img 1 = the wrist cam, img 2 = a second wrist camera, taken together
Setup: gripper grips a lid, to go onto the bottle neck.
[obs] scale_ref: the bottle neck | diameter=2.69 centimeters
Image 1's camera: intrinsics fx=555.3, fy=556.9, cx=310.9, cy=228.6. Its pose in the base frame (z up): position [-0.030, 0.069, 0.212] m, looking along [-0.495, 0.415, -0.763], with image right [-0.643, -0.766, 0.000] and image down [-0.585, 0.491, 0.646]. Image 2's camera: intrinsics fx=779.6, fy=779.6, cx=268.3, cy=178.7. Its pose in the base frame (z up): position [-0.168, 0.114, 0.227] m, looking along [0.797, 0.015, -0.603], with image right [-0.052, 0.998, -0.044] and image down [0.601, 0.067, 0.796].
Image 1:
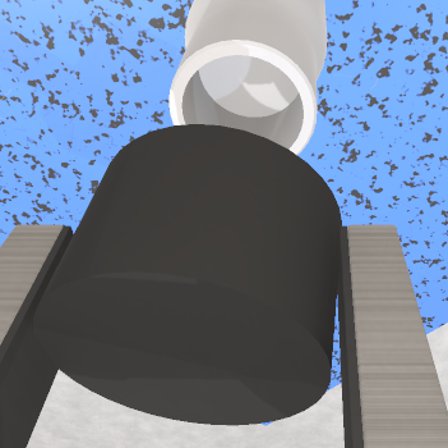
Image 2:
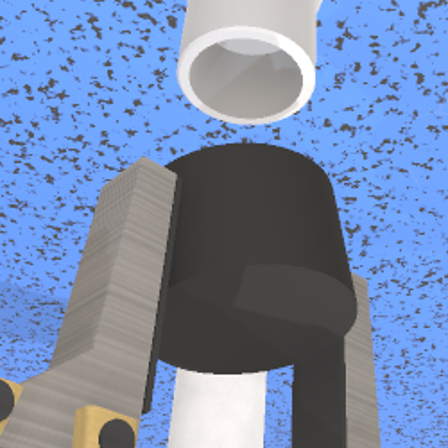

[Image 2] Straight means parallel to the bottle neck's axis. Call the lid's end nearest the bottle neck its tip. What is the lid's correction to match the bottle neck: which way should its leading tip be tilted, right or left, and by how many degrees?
Right, 9 degrees
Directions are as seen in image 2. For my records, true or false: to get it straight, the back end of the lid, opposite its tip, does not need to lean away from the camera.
False
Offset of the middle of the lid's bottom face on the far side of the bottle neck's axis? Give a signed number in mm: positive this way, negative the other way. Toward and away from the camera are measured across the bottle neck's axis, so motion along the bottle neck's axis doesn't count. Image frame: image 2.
-0.2
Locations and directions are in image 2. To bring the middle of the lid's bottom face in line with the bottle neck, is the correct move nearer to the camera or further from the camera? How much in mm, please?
0.2 mm further
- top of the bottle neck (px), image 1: [243, 113]
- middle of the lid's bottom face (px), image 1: [223, 219]
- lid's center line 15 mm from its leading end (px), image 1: [199, 308]
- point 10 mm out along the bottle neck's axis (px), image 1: [237, 142]
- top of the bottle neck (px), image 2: [245, 80]
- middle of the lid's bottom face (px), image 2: [236, 207]
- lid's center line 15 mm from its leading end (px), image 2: [244, 283]
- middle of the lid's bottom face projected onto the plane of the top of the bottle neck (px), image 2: [246, 80]
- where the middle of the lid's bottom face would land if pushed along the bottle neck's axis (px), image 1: [243, 115]
